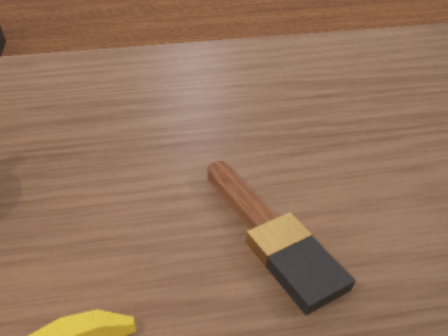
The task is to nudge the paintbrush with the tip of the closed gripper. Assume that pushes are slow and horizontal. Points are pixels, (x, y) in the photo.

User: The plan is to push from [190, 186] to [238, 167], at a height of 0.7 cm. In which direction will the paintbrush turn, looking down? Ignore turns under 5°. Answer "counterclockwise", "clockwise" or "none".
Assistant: clockwise
